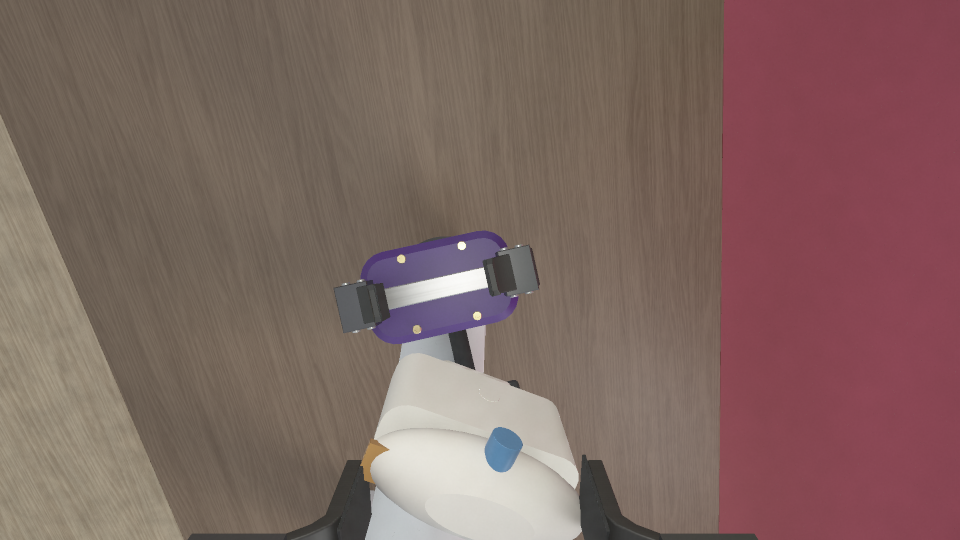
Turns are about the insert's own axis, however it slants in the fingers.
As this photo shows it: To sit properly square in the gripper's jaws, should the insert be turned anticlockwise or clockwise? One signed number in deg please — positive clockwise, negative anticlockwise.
-23
